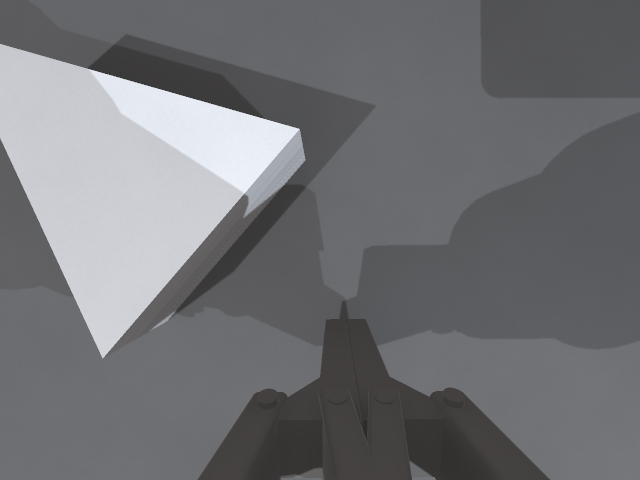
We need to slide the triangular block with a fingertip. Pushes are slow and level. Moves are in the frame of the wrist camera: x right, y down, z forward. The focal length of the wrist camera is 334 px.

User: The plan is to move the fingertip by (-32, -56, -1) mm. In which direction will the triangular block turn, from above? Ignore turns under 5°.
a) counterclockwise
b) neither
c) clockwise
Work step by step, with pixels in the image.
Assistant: The push goes from (345, 339) to (249, 173).
In the image, it goes mostly up.
The center of mass is at (153, 184). Projected to the push's height, it's at (169, 188).
The push's line passes right of the center of mass.
Pushing up, right of the center of mass, turns it counterclockwise.
Answer: a
